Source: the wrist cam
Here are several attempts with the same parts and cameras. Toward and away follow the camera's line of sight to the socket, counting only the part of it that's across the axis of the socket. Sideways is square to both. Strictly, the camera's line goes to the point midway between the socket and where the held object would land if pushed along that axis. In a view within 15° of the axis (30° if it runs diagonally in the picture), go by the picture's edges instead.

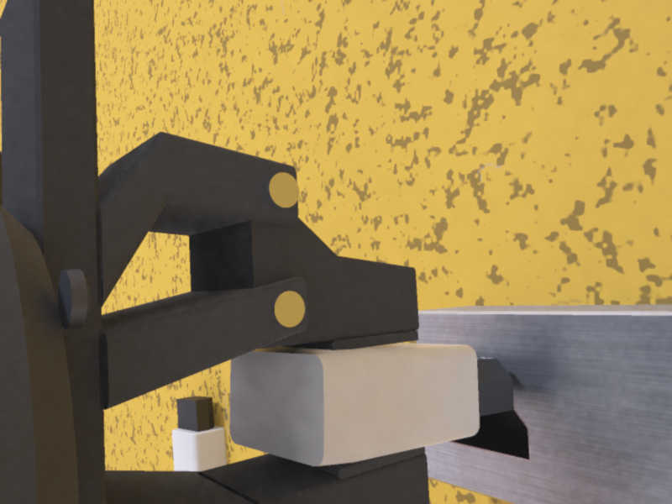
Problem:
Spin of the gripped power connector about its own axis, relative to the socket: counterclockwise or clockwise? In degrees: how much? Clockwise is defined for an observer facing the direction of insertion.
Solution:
counterclockwise, 1°
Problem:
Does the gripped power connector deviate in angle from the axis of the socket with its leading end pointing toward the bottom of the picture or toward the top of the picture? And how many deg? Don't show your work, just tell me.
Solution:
down, 3°
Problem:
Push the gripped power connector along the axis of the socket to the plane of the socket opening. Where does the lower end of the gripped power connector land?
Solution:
(480, 377)
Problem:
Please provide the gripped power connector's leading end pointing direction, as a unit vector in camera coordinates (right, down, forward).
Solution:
[0.75, 0.08, 0.65]
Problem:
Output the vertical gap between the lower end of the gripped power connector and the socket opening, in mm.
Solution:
4 mm

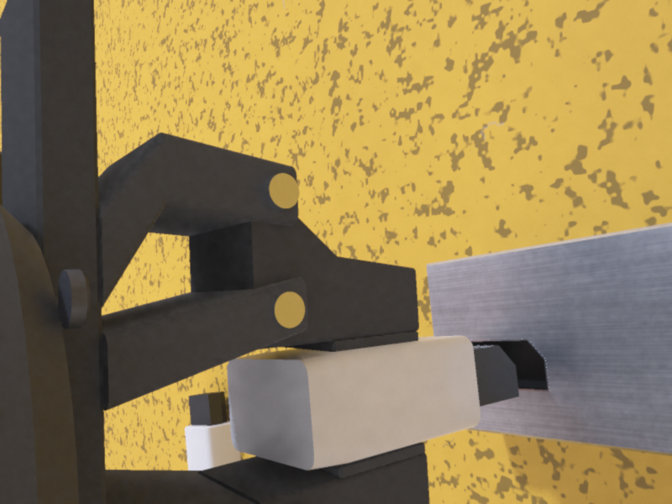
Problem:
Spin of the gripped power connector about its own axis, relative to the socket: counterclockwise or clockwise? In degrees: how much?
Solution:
0°
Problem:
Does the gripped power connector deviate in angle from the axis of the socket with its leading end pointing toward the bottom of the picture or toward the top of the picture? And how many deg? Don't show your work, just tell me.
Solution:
0°
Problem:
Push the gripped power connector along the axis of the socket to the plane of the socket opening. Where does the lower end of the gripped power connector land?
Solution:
(498, 364)
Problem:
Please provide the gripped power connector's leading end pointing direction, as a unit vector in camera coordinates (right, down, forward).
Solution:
[0.79, 0.00, 0.61]
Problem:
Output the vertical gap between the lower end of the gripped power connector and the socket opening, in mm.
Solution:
8 mm

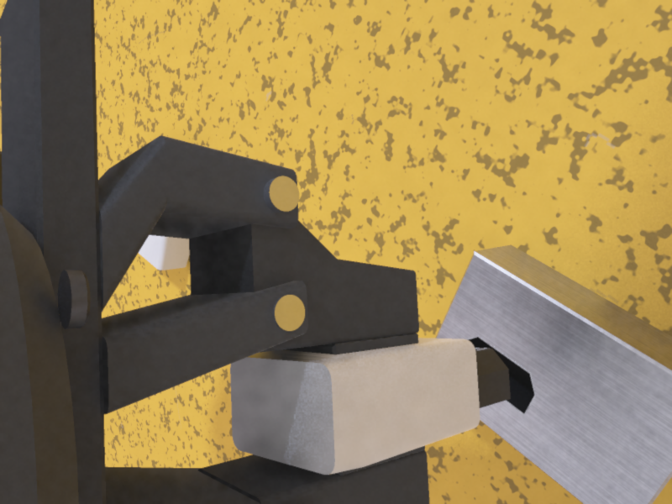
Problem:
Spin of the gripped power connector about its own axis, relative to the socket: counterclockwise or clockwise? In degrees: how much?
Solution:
counterclockwise, 34°
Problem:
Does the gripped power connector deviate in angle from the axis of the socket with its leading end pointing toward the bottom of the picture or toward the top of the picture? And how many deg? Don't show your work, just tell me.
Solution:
down, 7°
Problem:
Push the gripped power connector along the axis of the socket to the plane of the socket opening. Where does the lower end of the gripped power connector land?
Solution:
(519, 344)
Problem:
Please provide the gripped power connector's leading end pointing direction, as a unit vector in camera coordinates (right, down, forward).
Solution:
[0.72, 0.02, 0.69]
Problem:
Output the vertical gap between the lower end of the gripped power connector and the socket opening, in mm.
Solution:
25 mm

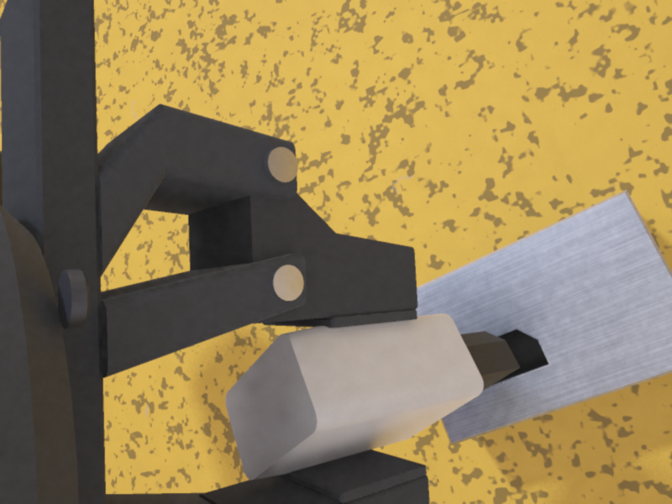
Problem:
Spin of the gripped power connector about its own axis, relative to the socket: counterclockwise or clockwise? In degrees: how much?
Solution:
counterclockwise, 9°
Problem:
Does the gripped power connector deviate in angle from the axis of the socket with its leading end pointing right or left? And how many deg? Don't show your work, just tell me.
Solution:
right, 24°
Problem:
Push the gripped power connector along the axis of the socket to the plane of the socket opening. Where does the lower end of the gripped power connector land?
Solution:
(495, 360)
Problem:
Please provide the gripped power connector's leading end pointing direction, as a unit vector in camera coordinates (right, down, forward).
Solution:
[0.79, 0.00, 0.61]
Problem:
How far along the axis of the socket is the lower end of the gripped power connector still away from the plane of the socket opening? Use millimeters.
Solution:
Unclear from nearly end-on: probably 17 to 31 mm. A side view would help.

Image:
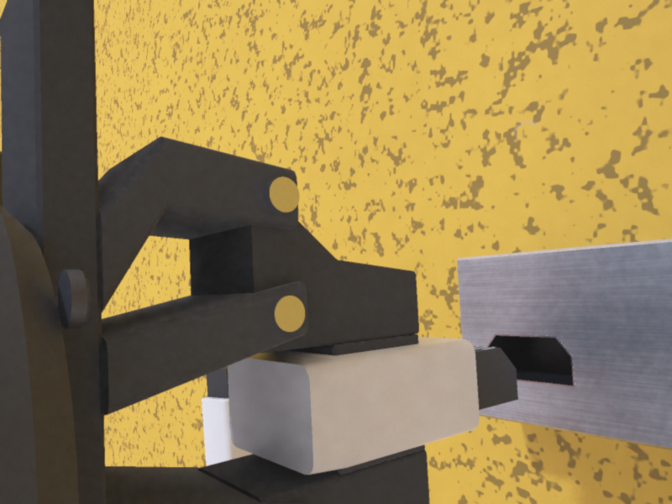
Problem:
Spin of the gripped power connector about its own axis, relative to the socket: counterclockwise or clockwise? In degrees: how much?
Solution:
0°
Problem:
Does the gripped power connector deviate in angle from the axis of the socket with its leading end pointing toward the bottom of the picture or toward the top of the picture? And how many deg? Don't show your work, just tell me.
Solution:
0°
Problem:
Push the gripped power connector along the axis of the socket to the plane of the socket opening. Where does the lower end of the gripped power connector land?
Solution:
(525, 358)
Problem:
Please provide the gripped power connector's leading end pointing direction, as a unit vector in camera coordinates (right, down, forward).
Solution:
[0.79, 0.00, 0.61]
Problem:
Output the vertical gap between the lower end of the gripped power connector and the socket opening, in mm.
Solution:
17 mm

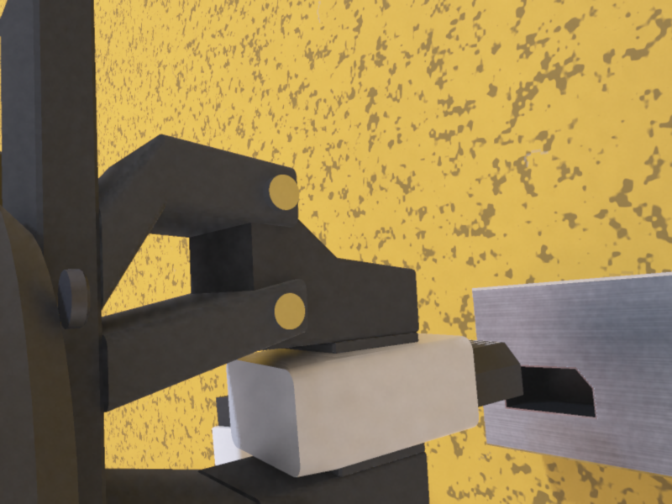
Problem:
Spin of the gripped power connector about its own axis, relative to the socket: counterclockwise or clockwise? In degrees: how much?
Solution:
clockwise, 2°
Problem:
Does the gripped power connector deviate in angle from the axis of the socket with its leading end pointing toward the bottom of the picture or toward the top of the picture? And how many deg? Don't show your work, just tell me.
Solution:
up, 1°
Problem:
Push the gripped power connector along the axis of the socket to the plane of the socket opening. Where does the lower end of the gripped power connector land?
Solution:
(541, 351)
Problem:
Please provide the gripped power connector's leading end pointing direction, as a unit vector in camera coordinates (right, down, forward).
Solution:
[0.84, -0.05, 0.55]
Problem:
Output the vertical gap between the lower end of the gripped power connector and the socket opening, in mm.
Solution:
21 mm

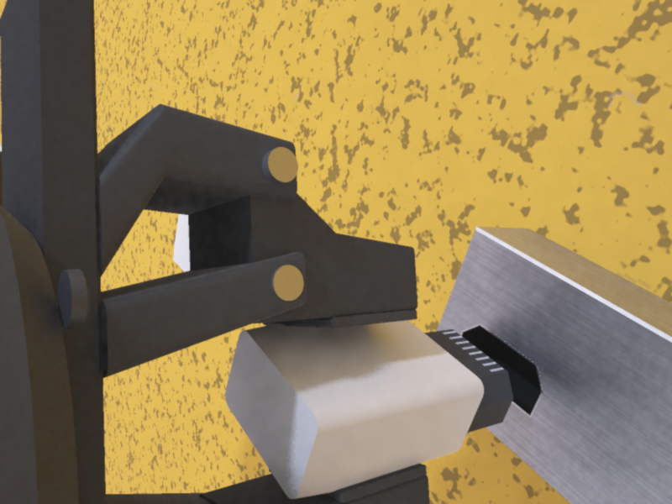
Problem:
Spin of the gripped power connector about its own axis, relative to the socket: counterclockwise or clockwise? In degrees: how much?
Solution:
0°
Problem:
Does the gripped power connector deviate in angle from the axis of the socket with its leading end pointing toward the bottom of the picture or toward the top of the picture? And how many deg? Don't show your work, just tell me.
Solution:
0°
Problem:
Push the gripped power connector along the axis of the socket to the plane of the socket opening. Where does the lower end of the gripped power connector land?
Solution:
(497, 363)
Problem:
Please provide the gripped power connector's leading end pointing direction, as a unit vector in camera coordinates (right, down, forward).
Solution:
[0.79, 0.00, 0.61]
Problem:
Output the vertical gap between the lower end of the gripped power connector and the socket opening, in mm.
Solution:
8 mm

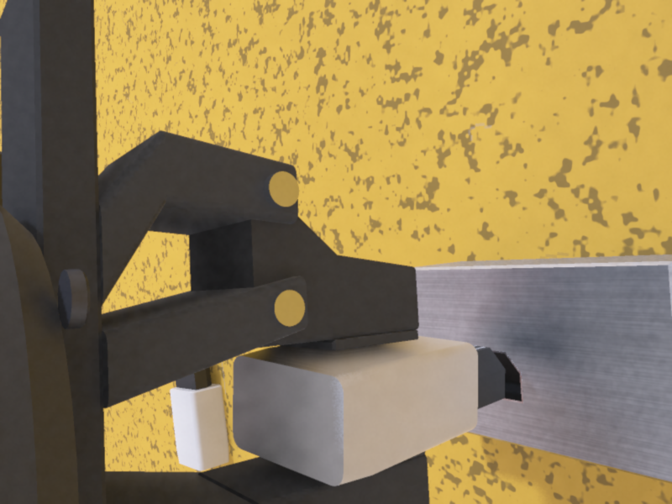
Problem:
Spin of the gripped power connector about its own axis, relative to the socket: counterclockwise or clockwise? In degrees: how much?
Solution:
clockwise, 3°
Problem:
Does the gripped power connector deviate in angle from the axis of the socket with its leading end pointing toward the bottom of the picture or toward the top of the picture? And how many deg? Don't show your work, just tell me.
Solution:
0°
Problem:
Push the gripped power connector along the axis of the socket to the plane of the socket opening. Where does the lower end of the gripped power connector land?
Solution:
(487, 356)
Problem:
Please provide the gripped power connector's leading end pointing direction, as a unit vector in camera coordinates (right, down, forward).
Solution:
[0.68, -0.01, 0.73]
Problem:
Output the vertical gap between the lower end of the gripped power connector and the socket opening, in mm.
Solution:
10 mm
